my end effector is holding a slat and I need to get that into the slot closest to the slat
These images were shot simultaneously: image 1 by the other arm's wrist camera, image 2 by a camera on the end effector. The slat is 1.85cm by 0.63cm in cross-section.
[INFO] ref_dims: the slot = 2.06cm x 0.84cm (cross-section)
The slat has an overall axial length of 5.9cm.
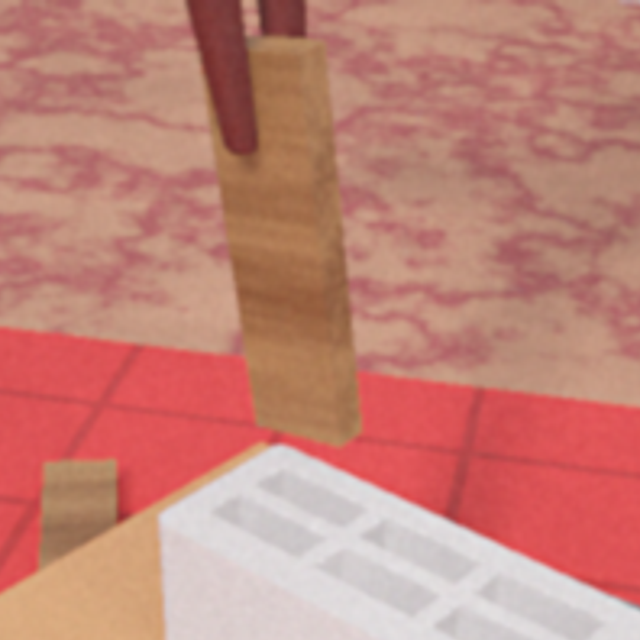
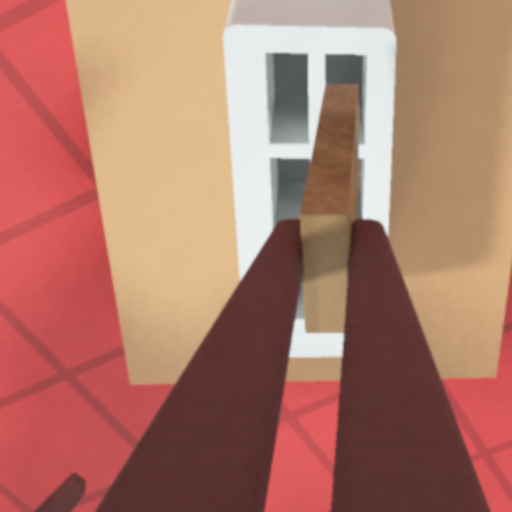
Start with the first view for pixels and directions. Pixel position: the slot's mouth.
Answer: [311, 496]
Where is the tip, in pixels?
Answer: [308, 428]
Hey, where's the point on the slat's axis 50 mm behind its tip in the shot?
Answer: [268, 113]
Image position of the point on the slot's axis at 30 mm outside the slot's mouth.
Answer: [317, 337]
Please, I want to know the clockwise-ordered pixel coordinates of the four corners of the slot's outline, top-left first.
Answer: [252, 484], [283, 466], [371, 508], [341, 528]
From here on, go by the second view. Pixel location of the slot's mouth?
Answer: [346, 100]
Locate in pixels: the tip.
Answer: [342, 130]
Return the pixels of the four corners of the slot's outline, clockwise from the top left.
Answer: [325, 54], [367, 54], [365, 144], [325, 144]
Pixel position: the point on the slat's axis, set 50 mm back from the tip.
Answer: [329, 246]
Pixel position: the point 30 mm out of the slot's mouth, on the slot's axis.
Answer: [349, 175]
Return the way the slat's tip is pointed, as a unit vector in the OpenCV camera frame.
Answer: [-0.05, -0.44, 0.90]
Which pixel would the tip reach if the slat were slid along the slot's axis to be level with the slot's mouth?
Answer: [341, 99]
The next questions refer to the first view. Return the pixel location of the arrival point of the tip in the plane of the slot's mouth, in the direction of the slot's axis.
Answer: [306, 497]
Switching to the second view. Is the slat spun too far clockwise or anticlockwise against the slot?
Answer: anticlockwise
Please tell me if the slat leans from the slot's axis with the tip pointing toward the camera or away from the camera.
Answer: Away
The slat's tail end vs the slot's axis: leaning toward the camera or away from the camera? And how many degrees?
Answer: Toward, 8°
